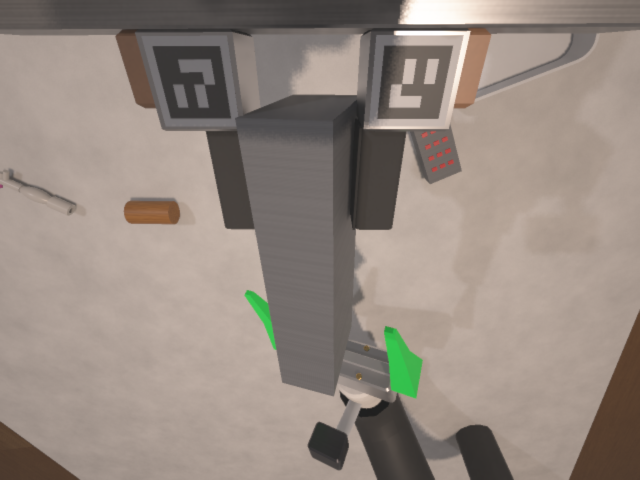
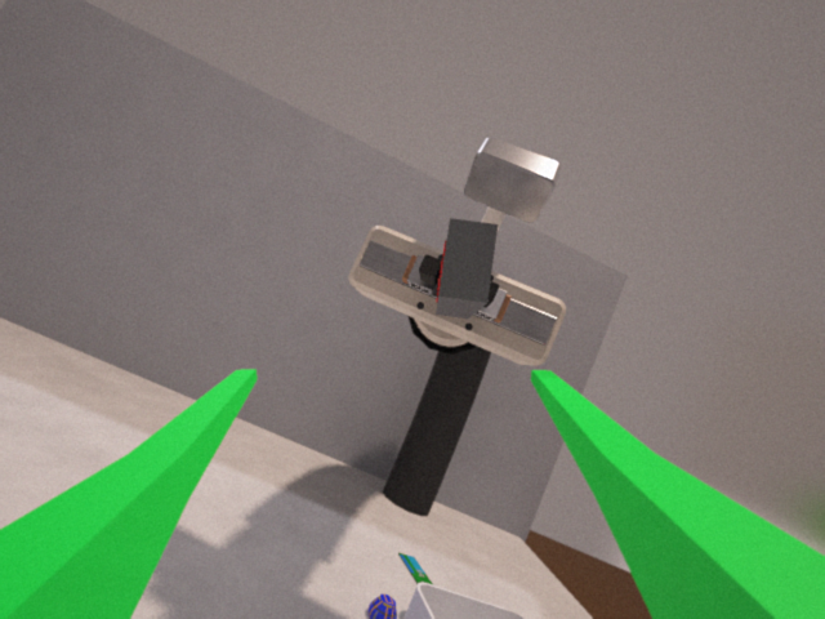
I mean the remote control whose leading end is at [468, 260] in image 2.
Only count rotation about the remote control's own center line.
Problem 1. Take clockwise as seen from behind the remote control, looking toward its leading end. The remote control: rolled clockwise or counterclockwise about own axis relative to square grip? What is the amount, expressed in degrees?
15° clockwise
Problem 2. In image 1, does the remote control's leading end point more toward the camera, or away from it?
away
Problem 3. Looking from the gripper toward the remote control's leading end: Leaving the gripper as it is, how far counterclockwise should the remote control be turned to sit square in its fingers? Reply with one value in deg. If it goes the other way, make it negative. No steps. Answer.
15
